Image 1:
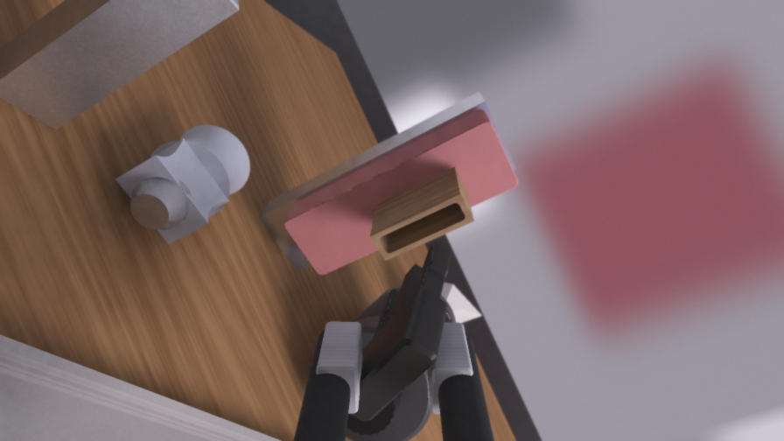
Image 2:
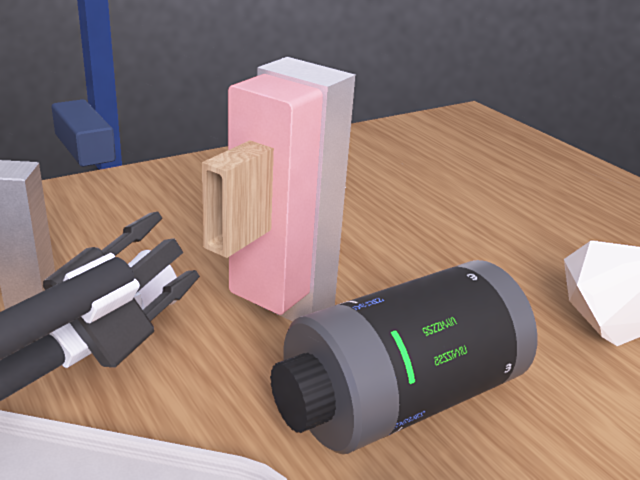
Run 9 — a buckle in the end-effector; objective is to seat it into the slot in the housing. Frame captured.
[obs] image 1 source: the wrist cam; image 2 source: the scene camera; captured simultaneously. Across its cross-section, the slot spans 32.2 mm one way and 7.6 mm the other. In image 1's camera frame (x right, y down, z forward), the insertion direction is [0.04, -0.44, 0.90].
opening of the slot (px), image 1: (421, 228)
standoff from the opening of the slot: 24.2 mm
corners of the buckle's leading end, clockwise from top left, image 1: (434, 240), (451, 251), (404, 303), (388, 293)
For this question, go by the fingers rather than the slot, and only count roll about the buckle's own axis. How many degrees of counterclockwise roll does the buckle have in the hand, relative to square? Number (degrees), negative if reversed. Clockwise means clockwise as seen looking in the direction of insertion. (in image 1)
-31
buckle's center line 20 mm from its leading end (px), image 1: (405, 316)
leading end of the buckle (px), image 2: (174, 245)
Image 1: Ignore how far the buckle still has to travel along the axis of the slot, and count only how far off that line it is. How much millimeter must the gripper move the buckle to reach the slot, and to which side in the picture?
1.0 mm to the right
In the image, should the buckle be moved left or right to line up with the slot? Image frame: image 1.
Right
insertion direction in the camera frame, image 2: [0.55, -0.39, 0.73]
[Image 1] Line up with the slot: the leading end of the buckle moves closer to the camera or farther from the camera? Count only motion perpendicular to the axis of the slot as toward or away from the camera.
closer
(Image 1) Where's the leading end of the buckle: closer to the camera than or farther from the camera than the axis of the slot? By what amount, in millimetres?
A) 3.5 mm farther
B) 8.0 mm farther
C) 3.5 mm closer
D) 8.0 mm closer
A
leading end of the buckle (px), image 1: (418, 273)
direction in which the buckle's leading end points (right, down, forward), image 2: [0.56, -0.57, 0.61]
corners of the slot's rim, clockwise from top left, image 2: (206, 169), (222, 175), (222, 251), (207, 244)
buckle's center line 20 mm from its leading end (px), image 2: (133, 279)
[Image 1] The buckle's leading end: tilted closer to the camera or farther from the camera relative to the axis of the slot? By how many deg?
6 deg closer
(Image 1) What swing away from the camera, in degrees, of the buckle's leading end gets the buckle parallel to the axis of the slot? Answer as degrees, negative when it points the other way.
+6
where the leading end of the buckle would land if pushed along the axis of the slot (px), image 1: (418, 237)
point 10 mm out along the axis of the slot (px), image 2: (196, 221)
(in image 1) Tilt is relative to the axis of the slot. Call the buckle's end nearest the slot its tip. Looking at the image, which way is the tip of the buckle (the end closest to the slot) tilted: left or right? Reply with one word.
right
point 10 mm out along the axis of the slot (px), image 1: (421, 242)
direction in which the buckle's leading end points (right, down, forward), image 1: [0.23, -0.52, 0.82]
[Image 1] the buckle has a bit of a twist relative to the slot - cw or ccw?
ccw
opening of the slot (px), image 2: (214, 211)
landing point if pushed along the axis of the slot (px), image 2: (220, 219)
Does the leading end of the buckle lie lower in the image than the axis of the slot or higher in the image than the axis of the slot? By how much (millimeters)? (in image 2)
3.7 mm lower
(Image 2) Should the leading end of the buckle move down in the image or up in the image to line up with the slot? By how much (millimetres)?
3.7 mm up
